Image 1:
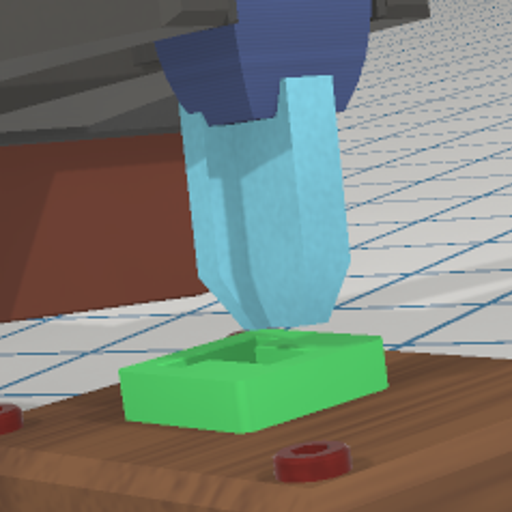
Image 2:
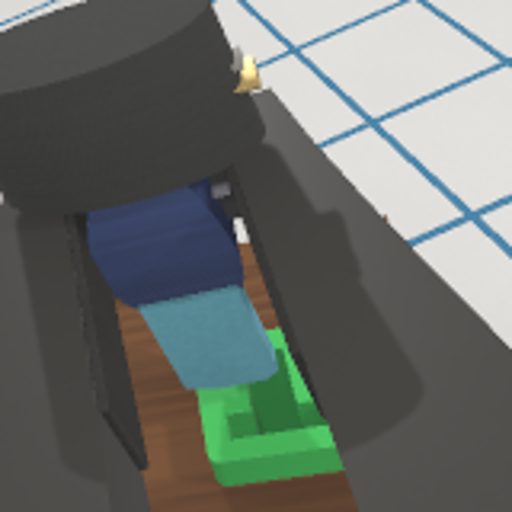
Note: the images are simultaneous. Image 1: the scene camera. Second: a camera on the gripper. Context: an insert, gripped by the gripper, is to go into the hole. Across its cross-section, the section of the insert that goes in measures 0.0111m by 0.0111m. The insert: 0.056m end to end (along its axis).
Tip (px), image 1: (293, 325)
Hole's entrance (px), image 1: (249, 353)
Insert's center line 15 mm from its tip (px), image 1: (275, 149)
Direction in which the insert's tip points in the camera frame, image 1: [0.11, 0.98, 0.18]
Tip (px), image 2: (237, 362)
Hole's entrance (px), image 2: (269, 389)
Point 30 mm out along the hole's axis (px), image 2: (212, 211)
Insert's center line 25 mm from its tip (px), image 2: (169, 235)
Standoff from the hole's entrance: 2.0 mm
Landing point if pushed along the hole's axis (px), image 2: (240, 372)
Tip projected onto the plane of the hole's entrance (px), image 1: (296, 348)
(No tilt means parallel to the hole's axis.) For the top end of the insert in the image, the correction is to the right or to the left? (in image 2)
right
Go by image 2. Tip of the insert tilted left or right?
Right
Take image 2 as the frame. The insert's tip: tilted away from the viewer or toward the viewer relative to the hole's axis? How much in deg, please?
4° away
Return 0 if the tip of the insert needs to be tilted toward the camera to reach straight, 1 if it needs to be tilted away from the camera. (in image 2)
0
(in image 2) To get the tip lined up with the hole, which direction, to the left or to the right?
Right
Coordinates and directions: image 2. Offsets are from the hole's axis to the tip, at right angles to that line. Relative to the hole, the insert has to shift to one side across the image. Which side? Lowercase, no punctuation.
right
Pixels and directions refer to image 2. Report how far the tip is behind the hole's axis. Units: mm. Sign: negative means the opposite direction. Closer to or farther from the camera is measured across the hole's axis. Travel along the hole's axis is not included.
3.2
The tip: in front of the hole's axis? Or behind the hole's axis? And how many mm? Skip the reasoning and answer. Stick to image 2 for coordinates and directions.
3.2 mm behind
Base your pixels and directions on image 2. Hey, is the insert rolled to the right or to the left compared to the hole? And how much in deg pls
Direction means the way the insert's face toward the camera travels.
3° left
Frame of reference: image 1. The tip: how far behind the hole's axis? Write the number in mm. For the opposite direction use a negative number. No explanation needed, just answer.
-0.5
